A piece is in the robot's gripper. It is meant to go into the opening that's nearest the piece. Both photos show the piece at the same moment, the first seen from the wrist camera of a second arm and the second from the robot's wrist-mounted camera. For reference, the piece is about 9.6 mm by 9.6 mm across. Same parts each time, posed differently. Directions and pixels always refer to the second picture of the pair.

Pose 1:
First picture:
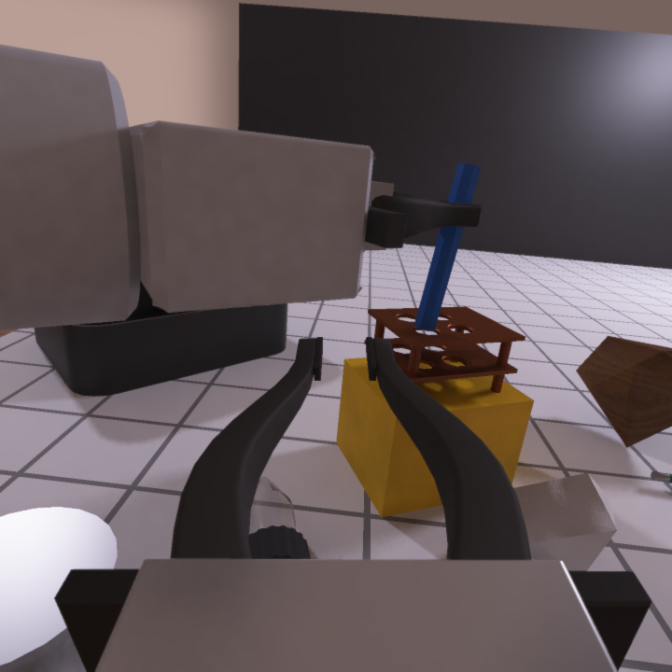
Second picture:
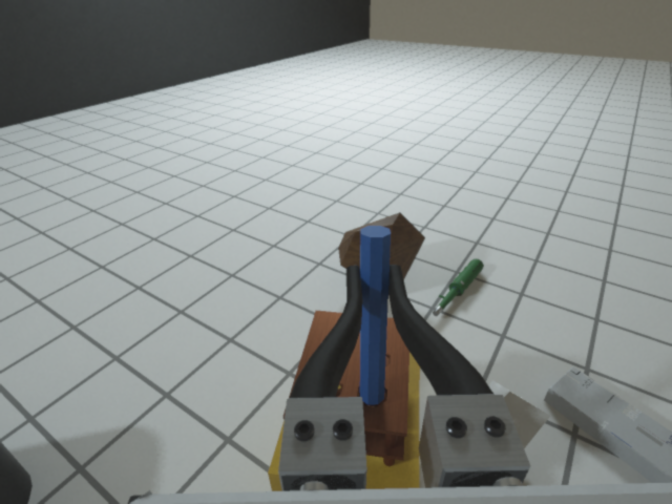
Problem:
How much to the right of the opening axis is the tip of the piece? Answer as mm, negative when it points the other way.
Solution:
0
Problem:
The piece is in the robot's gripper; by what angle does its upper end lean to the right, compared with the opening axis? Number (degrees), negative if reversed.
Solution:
-1
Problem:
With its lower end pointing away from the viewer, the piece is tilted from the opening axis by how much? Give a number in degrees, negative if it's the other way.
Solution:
-9
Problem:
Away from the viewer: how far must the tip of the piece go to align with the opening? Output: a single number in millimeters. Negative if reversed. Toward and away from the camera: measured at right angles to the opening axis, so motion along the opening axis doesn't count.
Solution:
2

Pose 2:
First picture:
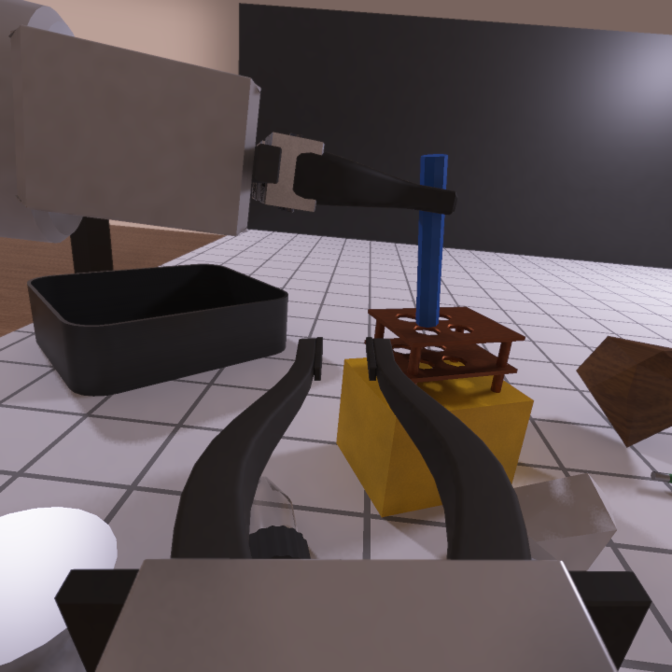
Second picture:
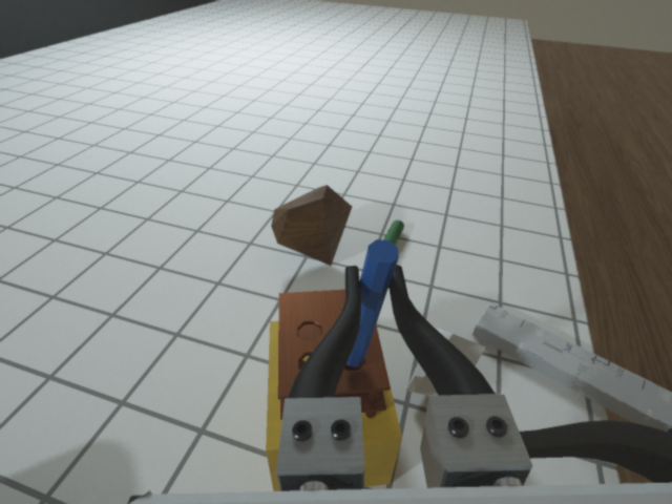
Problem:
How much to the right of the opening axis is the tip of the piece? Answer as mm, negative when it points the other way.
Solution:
0
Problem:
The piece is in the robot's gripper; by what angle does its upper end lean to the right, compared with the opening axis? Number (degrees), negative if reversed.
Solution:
5
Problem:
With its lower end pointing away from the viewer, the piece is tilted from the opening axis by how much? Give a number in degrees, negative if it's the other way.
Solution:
9
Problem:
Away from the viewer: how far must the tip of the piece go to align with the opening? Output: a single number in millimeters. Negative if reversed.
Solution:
1

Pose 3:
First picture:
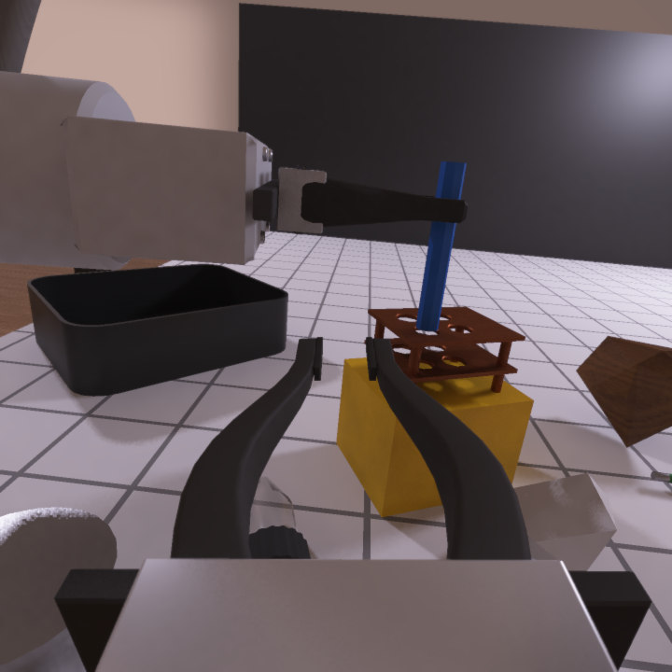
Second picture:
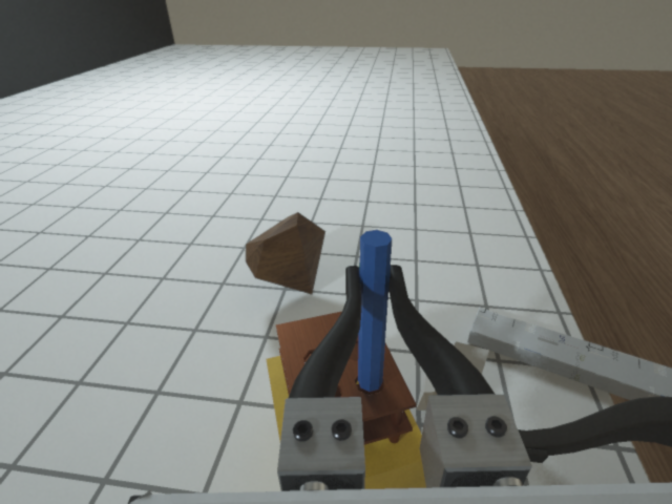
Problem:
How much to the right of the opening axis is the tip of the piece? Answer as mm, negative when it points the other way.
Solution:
0
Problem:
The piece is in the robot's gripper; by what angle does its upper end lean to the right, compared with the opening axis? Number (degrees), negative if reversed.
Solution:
0
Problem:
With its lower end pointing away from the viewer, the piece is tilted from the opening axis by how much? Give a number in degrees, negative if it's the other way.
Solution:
0
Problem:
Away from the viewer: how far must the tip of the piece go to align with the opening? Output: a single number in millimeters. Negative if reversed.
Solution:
0

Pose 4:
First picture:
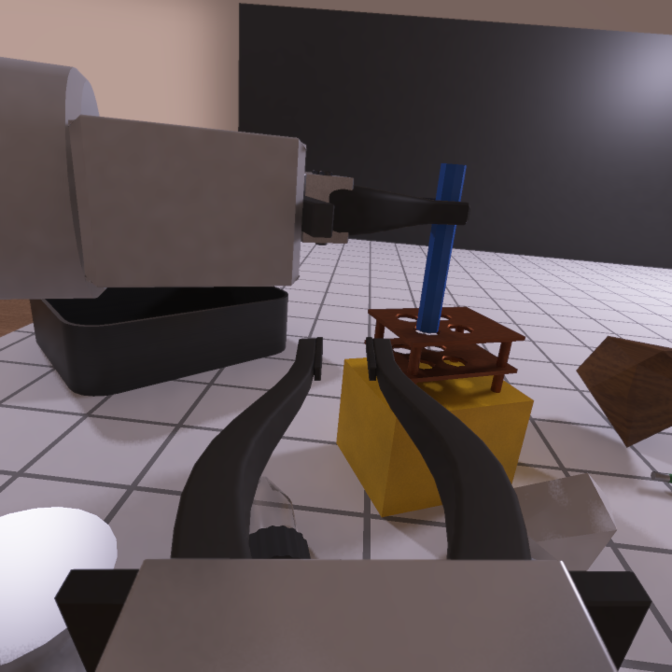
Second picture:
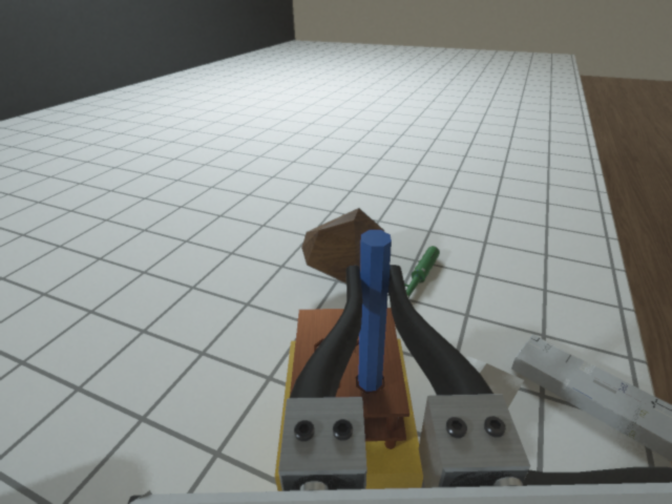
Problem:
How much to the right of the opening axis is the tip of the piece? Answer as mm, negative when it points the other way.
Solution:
0
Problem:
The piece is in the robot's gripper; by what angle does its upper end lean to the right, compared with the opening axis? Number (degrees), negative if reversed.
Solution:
0
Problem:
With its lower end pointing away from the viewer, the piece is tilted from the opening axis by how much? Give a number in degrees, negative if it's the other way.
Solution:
0
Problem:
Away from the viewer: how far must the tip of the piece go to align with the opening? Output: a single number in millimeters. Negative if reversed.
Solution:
0
